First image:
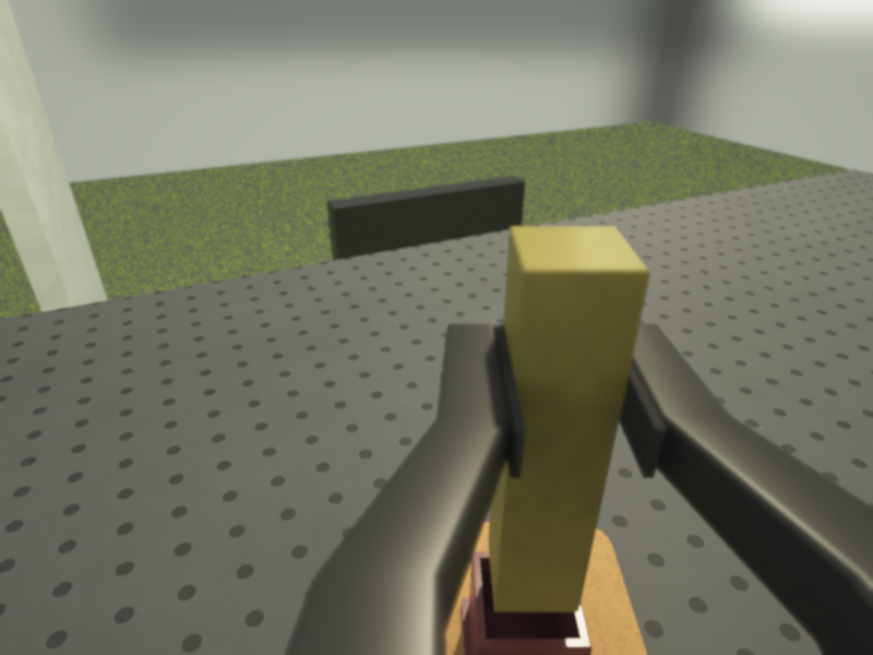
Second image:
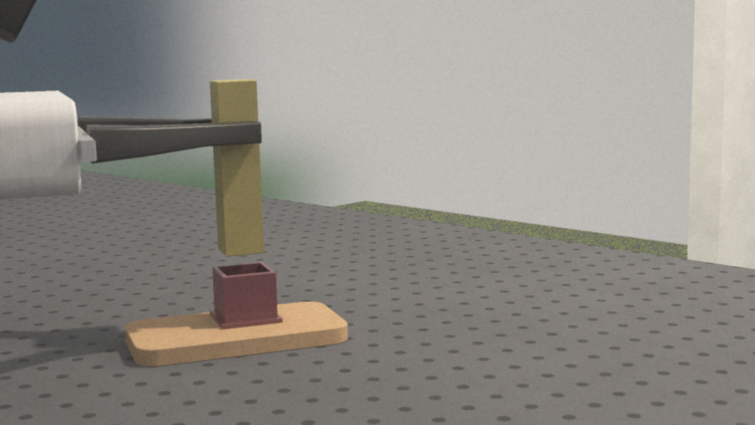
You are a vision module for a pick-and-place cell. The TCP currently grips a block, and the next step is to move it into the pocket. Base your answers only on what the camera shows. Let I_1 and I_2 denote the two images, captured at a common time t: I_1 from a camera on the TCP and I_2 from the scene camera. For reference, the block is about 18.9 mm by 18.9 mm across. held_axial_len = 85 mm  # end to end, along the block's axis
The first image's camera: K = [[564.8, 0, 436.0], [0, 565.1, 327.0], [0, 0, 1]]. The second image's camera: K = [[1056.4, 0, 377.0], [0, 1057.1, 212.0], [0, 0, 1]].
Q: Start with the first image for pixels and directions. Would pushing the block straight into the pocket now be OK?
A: Yes. It's lined up and straight, so push it straight in.
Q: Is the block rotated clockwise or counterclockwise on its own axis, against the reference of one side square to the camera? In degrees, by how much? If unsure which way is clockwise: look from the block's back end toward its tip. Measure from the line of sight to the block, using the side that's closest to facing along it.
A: 14.6 degrees counterclockwise
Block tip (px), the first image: (530,575)
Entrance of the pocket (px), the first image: (527,595)
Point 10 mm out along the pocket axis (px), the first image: (530,569)
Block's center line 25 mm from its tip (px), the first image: (540,502)
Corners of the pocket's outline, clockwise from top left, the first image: (479,557), (563,557), (581,639), (485,639)
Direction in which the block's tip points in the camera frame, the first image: [0.00, 0.86, 0.51]
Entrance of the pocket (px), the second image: (243,269)
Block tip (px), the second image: (240,251)
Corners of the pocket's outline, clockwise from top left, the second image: (217,266), (260,262), (270,271), (226,275)
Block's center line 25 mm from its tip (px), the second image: (238,201)
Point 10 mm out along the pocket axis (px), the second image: (242,249)
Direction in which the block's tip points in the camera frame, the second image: [0.02, 0.99, 0.17]
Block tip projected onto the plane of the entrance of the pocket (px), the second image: (241,269)
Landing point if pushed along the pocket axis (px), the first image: (527,599)
